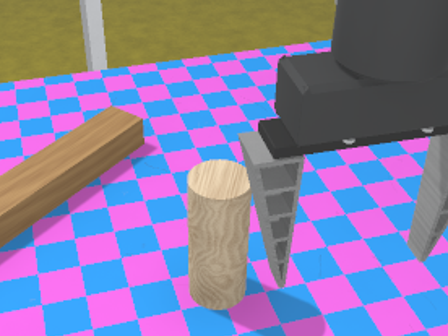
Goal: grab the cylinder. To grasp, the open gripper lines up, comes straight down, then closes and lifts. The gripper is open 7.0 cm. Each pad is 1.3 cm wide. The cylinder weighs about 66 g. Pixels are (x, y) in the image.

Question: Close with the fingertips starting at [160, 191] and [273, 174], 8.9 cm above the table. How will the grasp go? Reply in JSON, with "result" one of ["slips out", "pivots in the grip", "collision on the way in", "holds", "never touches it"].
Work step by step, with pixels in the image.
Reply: Way in: clear.
The fingers overlap it by 0.6 cm from their tips.
Width at the pads: 3.8 cm
Once gripped, the pads press on it head-on.
Weight: about 66 g
Center of mass: [218, 237], 0.4 cm horizontally from the middle of where it's gripped
The pads can hold that.
Answer: {"result": "holds"}
